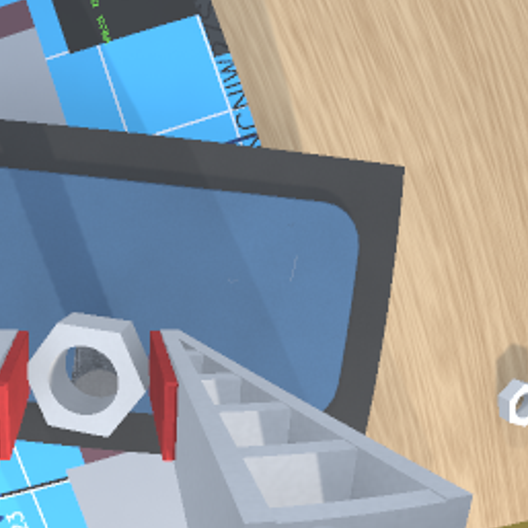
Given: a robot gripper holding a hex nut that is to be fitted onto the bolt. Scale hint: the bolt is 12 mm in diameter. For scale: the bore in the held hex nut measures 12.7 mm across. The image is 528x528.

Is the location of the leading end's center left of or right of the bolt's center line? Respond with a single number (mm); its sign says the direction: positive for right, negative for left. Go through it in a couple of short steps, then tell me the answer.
Leading end at (97,365), bolt at (99,396)
Gap along the axis ≈ 4.2 mm
Pushed straight on, it lands at (97,359)
Its miss has a component of 1.9 px left
Scale that way ≈ 5.13 px/mm
Offset = 1.9 / 5.13 = 0.4 mm
Answer: -0.4
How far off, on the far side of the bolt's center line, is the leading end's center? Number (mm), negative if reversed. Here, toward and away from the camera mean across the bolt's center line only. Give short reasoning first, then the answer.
Leading end at (97,365), bolt at (99,396)
Gap along the axis ≈ 4.2 mm
Pushed straight on, it lands at (97,359)
Its miss has a component of 36.5 px closer to the camera
Scale that way ≈ 4.85 px/mm
Offset = 36.5 / 4.85 = 7.5 mm
Answer: -7.5
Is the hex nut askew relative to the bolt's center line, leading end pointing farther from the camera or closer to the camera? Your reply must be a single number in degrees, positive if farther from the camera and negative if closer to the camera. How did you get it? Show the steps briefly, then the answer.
Leading end at (97,365)
10 mm back along its center line: (83,380)
If it were straight, that would be at (97,380)
The difference has a component of 0.4 px farther from the camera
At about 5.46 px/mm, that's 0.4 / 5.46 = 0.1 mm
Its rear end leans asin(0.1 / 10) = 1° that way, so its leading end points closer to the camera
Answer: -1
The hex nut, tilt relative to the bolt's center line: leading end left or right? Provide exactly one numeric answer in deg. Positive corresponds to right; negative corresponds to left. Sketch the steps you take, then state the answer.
Leading end at (97,365)
10 mm back along its center line: (83,380)
If it were straight, that would be at (97,380)
The difference has a component of 14.2 px left
At about 5.77 px/mm, that's 14.2 / 5.77 = 2.5 mm
Its rear end leans asin(2.5 / 10) = 14° that way, so its leading end points right
Answer: 14
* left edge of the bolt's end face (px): (70,396)
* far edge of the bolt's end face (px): (99,423)
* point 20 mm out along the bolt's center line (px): (99,433)
